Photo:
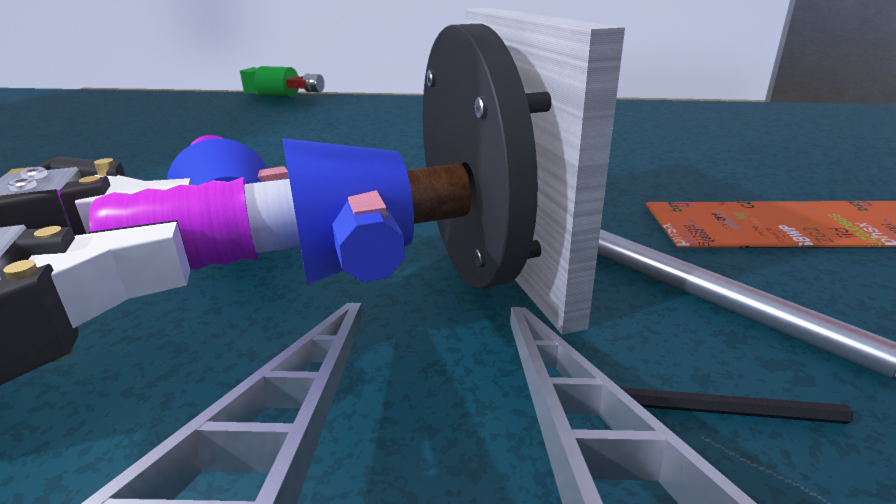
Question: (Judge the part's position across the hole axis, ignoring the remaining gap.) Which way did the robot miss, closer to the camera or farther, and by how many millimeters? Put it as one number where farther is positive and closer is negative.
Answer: -6.2 mm
